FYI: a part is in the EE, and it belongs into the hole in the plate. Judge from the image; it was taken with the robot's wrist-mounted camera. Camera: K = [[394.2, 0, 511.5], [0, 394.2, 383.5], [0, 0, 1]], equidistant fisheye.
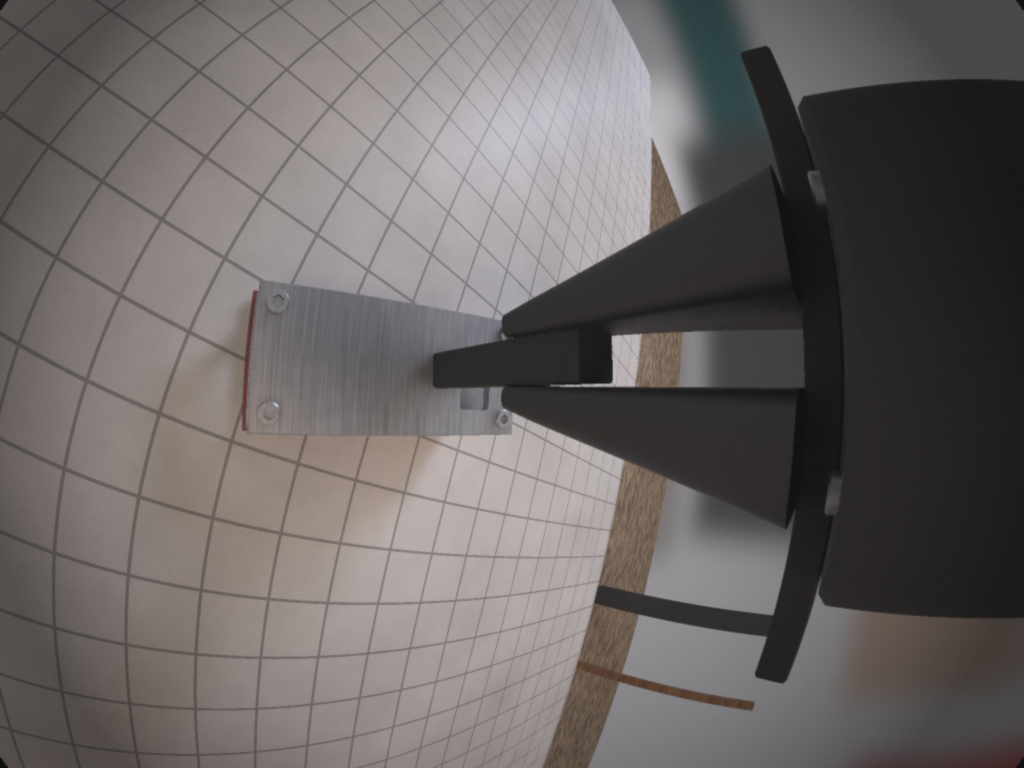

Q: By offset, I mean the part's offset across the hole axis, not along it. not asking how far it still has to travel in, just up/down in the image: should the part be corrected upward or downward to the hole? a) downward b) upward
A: a

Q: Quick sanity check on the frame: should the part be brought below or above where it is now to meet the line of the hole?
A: Below

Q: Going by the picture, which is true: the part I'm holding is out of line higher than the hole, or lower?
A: higher

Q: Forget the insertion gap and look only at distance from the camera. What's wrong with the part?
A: Too close to the camera.

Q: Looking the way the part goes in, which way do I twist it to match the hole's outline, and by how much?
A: Clockwise, 3°

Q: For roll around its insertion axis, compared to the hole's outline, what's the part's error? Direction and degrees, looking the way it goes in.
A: Counterclockwise 3°

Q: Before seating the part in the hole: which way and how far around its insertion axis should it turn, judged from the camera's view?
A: clockwise 3°
